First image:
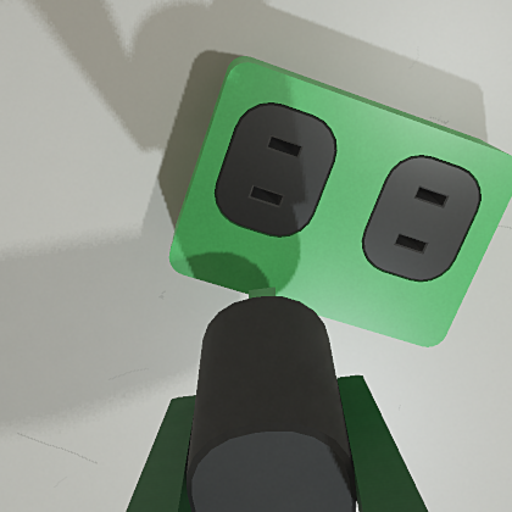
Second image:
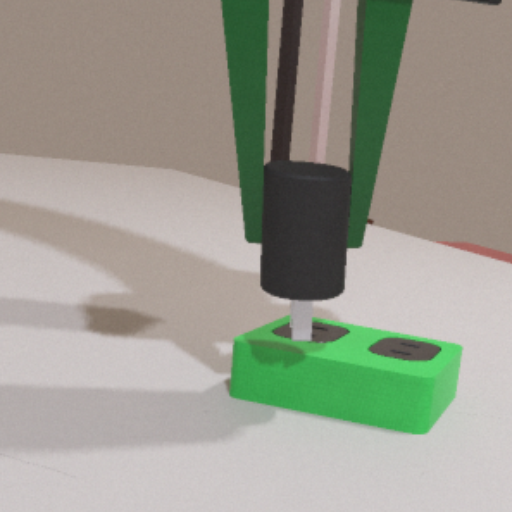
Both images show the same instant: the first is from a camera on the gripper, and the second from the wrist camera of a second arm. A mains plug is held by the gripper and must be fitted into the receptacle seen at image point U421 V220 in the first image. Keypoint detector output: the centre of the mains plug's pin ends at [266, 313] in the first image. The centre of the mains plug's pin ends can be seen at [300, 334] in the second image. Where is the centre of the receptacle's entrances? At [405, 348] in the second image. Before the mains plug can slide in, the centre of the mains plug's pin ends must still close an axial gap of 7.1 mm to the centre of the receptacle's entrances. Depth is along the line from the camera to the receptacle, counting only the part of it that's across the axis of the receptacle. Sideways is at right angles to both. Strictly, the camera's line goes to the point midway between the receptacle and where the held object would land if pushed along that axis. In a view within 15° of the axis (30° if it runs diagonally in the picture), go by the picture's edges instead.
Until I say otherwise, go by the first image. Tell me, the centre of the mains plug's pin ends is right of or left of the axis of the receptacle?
left
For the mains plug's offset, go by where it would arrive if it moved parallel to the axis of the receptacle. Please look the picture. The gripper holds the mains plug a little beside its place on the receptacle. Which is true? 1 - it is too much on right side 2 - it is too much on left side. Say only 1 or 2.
2
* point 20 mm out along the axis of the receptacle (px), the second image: [412, 298]
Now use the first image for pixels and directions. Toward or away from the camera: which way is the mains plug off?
Away from the camera
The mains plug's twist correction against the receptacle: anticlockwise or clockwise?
The twist correction is clockwise.
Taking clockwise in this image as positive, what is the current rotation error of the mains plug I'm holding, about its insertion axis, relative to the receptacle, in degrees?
-27.5°
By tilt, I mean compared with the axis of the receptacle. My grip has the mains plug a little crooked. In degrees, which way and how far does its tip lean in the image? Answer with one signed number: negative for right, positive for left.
-4.7°
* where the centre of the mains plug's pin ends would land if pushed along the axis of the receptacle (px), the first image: [264, 300]
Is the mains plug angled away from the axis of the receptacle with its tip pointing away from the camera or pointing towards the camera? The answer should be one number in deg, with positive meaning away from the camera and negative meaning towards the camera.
-4.7
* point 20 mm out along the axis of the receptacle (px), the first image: [446, 248]
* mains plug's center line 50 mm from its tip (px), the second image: [307, 191]
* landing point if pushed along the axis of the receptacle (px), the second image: [298, 353]
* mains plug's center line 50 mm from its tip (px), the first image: [271, 466]
